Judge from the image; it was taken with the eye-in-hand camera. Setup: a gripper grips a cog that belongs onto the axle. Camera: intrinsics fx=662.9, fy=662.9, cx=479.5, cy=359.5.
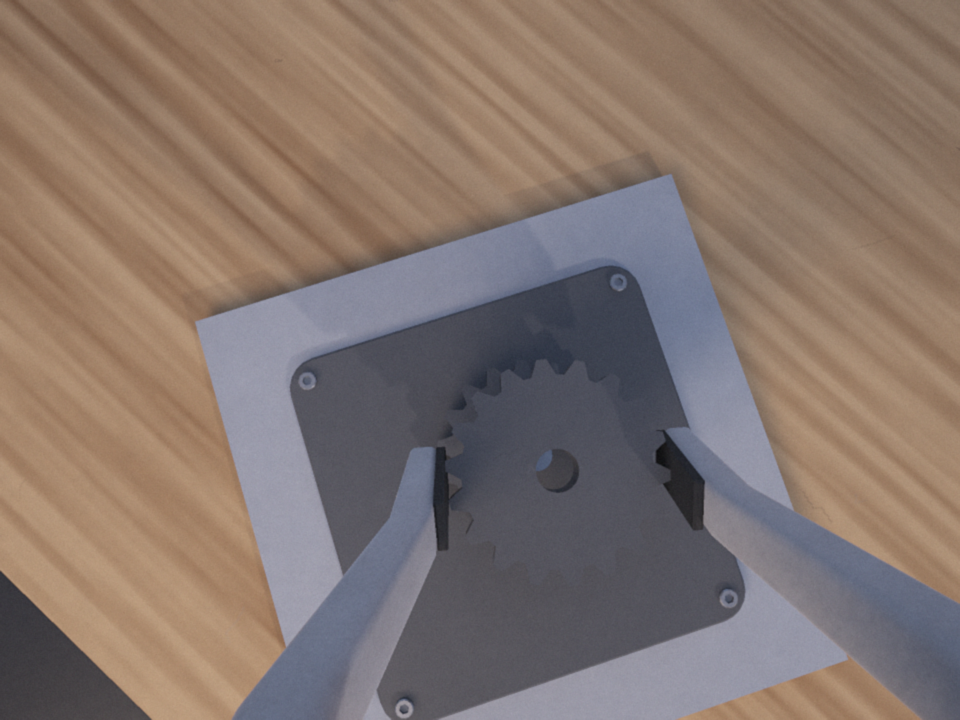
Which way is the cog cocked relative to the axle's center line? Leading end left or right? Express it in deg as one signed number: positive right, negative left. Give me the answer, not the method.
+0.8
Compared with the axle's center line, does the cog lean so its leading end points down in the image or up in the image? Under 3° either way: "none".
none
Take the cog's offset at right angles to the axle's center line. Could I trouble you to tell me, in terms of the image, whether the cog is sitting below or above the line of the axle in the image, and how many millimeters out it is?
Below, 2.6 mm
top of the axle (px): (536, 455)
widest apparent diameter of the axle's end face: 32 px
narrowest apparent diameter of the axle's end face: 31 px
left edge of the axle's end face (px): (520, 455)
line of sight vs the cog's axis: 6.7°
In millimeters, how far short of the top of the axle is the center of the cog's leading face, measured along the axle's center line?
Hard to tell from nearly end-on: probably 0 to 13 mm. A look from the side would help.
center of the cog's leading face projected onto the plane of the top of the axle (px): (551, 467)
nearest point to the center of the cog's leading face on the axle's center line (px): (538, 455)
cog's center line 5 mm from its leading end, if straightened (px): (555, 469)
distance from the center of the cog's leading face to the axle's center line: 4.1 mm
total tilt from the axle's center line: 0.8°
